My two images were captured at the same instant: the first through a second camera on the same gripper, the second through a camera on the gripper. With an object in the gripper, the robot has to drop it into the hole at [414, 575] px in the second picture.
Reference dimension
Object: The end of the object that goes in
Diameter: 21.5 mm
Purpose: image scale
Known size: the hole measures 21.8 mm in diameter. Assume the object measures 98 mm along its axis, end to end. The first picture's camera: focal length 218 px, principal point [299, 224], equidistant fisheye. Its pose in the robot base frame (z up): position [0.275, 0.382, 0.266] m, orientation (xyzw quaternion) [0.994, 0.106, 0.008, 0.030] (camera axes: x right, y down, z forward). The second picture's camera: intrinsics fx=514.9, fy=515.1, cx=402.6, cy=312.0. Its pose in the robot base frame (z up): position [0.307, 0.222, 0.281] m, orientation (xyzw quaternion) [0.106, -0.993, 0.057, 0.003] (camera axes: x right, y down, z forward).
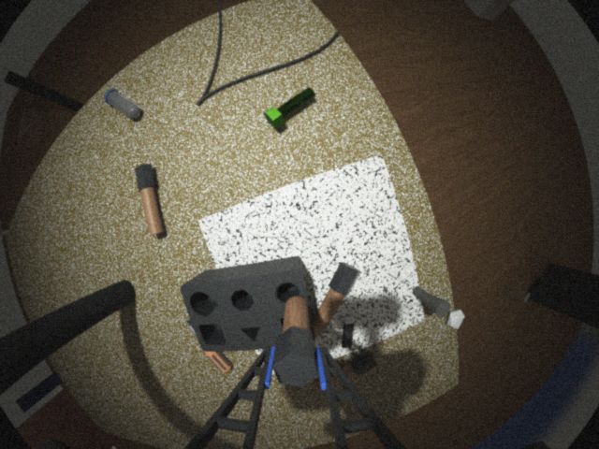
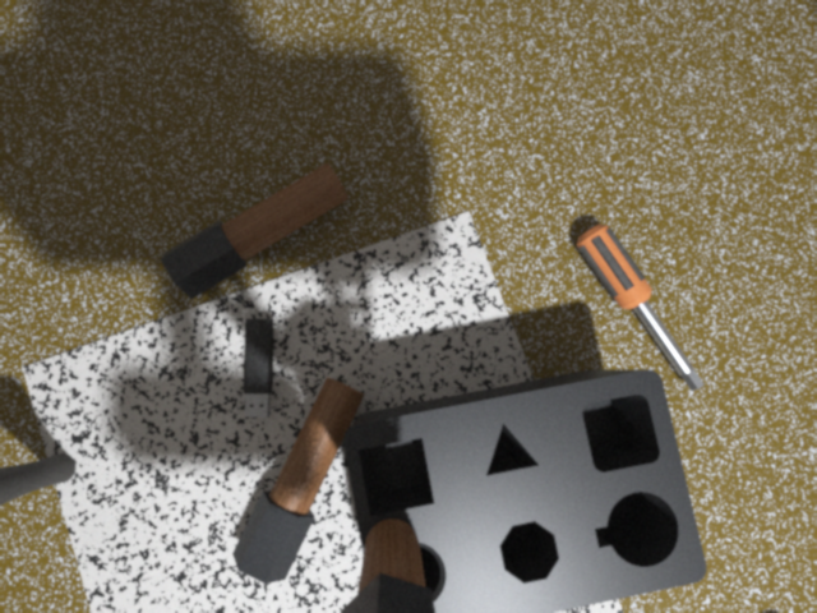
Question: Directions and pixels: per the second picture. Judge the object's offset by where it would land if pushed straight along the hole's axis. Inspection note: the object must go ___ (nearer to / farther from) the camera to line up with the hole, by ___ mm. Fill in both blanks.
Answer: Farther from, 12 mm
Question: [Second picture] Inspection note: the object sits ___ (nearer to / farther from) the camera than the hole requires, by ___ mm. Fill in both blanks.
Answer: Nearer to, 12 mm
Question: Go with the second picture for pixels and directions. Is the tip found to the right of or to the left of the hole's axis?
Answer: left
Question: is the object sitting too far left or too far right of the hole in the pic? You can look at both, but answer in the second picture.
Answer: too far left
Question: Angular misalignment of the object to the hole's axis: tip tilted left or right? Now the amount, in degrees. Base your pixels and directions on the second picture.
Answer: 0.0 degrees
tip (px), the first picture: [296, 306]
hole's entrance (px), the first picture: [287, 294]
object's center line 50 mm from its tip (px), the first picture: [296, 332]
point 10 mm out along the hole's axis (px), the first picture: [287, 298]
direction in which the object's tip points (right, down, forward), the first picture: [-0.01, -0.06, 1.00]
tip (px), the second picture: [392, 546]
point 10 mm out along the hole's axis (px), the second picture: [415, 585]
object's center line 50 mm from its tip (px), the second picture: [391, 603]
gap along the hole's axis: 0.003 m
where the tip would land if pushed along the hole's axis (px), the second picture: [392, 544]
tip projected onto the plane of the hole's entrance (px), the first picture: [296, 305]
